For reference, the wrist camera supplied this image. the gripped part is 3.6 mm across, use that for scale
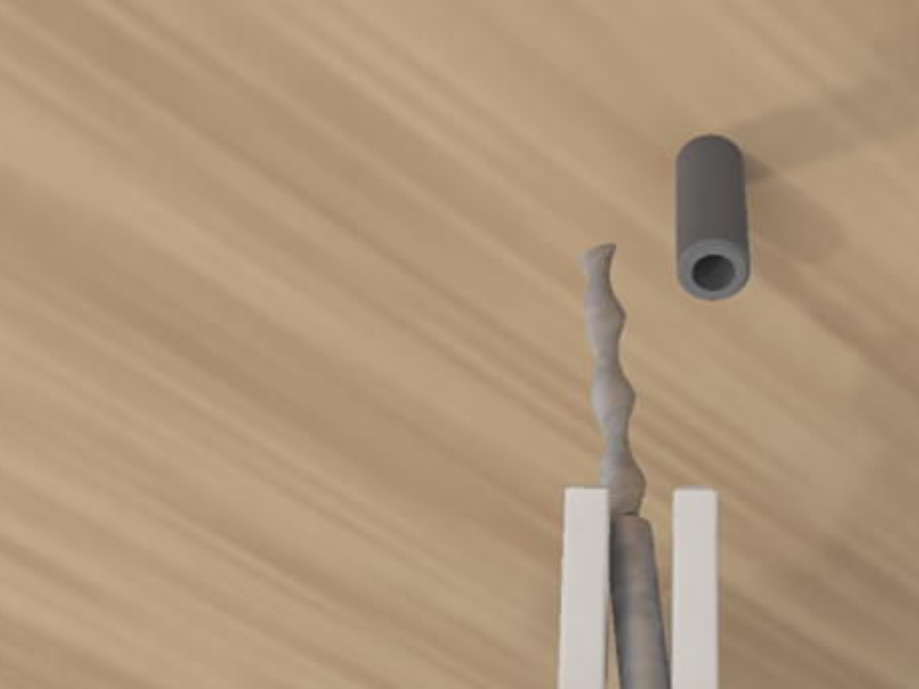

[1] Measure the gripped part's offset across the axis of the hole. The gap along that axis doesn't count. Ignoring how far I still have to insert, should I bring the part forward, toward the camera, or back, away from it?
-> I should bring it back.

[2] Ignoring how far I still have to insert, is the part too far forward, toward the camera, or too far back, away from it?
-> It's too far forward.

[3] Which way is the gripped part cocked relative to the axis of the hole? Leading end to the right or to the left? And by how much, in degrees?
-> left, 6 degrees

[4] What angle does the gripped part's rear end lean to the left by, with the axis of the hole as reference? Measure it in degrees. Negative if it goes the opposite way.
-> -6

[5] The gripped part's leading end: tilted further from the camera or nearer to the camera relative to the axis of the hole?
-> nearer

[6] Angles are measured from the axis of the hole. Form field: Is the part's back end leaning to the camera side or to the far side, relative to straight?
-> The back end leans 9° to the far side.

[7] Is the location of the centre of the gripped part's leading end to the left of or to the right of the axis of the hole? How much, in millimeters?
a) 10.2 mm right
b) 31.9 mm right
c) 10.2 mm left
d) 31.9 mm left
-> c

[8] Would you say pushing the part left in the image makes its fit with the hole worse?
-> Yes

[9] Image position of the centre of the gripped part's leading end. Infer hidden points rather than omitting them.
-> [597, 253]

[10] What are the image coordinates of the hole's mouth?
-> [713, 272]

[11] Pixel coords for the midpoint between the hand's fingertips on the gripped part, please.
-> [641, 511]

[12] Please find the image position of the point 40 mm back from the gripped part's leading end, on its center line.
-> [639, 632]

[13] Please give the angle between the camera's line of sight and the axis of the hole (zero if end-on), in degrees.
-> 35 degrees

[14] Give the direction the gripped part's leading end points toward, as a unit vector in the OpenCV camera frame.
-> [-0.08, -0.79, 0.61]

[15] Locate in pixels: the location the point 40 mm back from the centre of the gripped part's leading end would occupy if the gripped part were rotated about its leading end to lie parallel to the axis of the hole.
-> [581, 576]

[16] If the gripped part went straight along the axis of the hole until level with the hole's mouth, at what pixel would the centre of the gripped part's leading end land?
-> [598, 251]
